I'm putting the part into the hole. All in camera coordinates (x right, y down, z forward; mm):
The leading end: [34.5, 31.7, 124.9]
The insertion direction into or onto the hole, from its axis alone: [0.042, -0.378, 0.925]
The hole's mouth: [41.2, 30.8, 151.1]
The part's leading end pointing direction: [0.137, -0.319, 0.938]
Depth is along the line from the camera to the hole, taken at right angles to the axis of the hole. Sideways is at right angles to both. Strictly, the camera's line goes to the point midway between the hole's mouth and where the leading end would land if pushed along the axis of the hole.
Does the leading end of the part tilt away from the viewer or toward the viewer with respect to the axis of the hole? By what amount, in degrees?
Away, 5.2 degrees
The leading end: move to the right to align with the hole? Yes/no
Yes
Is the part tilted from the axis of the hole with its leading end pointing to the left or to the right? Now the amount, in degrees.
Right, 3.8 degrees
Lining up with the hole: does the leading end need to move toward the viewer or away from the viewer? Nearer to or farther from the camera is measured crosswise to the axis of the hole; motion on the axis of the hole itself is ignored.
Away
